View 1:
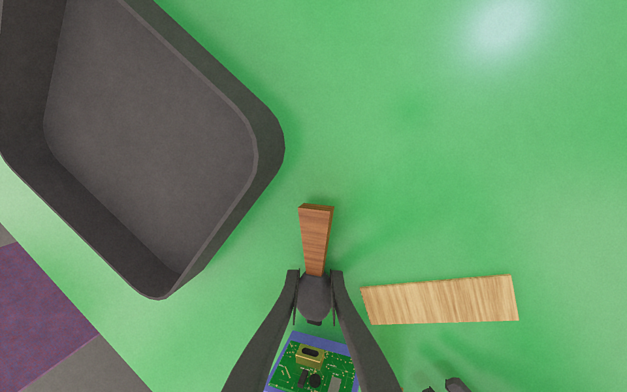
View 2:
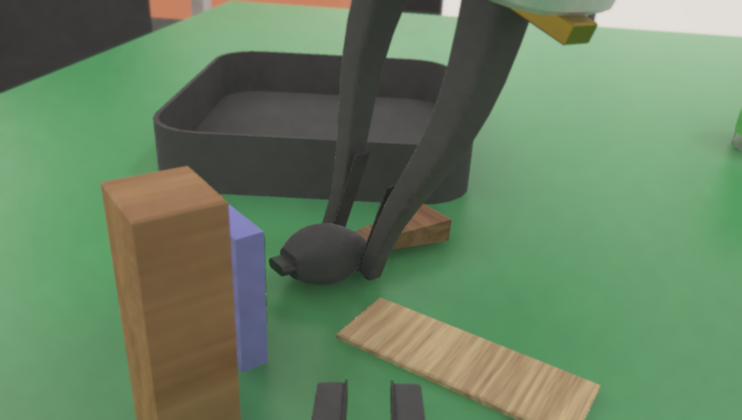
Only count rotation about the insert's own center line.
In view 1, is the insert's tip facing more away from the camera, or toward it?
Away

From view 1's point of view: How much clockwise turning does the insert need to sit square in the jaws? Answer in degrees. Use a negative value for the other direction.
-18
